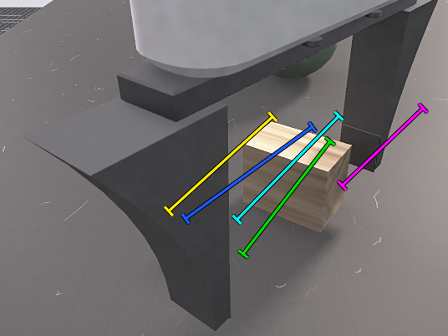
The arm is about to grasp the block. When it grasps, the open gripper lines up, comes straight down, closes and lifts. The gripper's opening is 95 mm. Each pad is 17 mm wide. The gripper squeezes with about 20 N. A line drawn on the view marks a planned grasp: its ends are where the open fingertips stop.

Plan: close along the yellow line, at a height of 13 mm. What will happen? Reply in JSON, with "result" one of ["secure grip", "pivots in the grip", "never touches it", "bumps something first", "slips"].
{"result": "never touches it"}
